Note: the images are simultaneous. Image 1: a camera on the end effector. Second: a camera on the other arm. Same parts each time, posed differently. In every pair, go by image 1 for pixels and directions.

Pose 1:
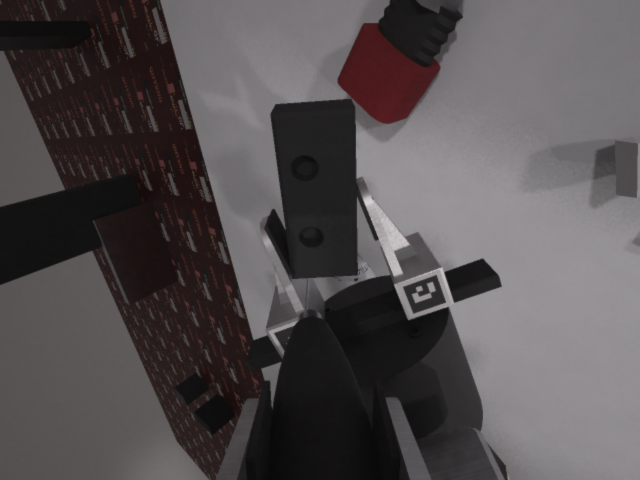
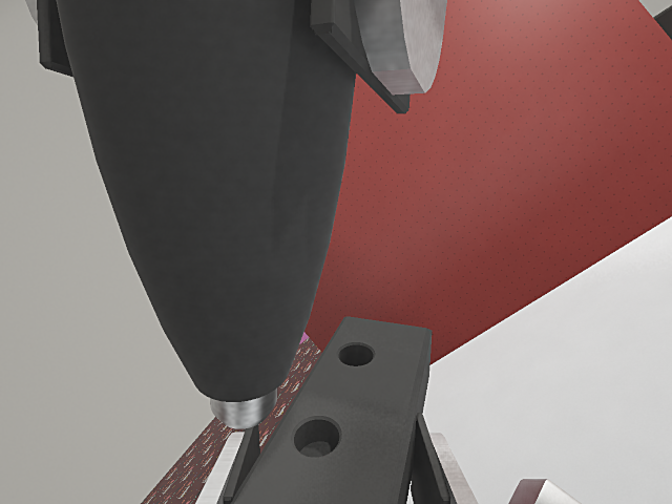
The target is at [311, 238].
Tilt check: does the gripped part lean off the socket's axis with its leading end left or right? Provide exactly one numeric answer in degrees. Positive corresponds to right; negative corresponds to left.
-5

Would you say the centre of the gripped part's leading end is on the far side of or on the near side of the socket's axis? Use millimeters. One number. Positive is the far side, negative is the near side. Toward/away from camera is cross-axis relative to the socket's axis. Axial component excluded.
+16.0
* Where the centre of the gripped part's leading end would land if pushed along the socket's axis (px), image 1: [311, 276]

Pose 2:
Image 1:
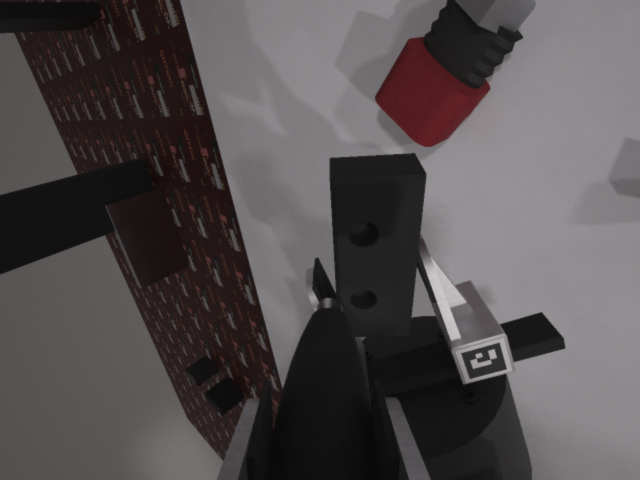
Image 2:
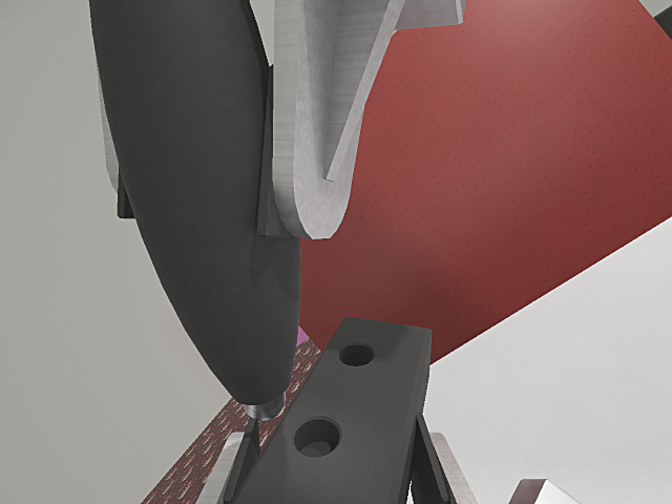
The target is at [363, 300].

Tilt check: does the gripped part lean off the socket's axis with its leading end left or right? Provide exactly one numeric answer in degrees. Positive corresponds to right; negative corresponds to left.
+2

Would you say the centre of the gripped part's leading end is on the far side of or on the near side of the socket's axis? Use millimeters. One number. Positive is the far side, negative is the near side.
-1.3
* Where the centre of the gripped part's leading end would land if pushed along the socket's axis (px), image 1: [329, 299]

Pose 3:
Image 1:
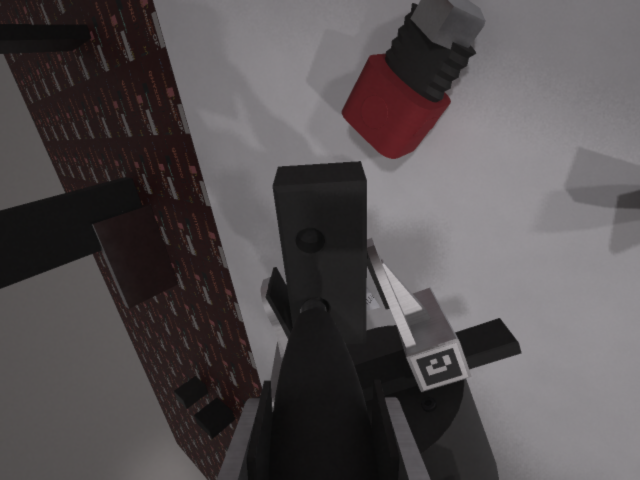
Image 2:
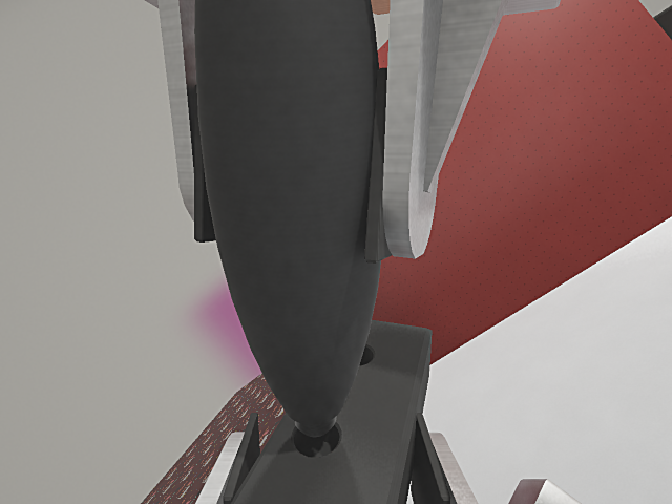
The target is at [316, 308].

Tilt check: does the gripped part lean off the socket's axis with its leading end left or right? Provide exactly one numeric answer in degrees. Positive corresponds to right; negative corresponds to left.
-3

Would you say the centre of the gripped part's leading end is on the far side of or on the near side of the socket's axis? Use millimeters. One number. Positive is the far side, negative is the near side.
-1.8
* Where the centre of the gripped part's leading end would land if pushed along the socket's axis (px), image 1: [313, 303]

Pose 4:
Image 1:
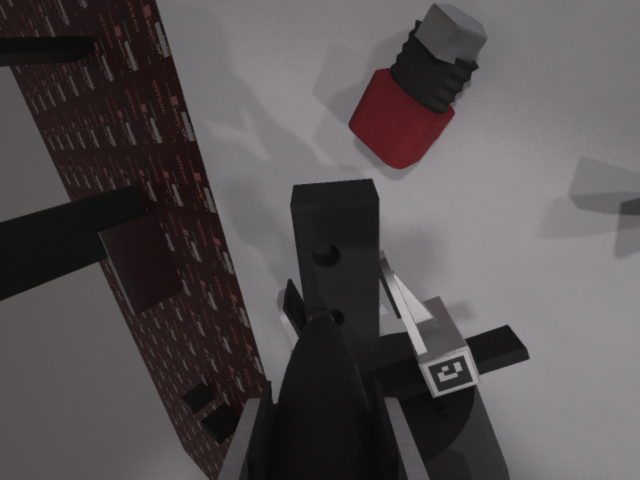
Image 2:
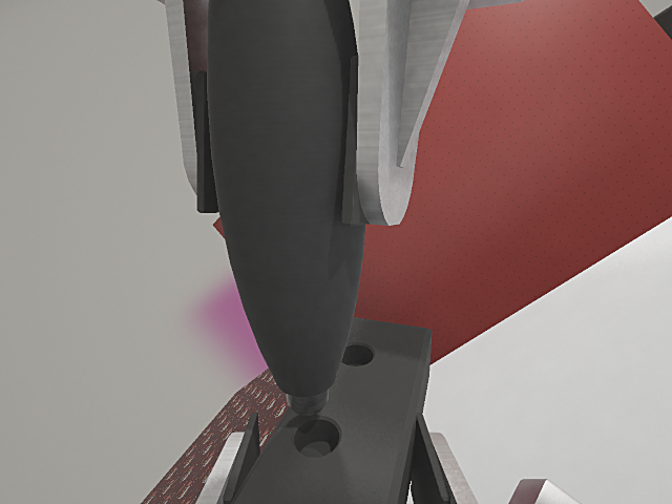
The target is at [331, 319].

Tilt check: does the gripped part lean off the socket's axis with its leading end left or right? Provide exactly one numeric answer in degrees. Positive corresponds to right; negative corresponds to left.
0

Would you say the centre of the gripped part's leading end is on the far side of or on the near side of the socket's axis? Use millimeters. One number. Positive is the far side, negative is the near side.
-3.5
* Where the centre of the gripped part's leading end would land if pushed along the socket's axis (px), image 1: [321, 311]
